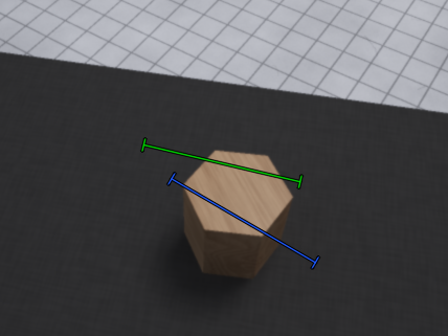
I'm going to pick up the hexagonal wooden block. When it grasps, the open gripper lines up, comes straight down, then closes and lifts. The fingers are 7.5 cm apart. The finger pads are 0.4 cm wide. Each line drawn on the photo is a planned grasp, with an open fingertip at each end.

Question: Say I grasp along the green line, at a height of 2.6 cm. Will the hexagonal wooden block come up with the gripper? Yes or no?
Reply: No
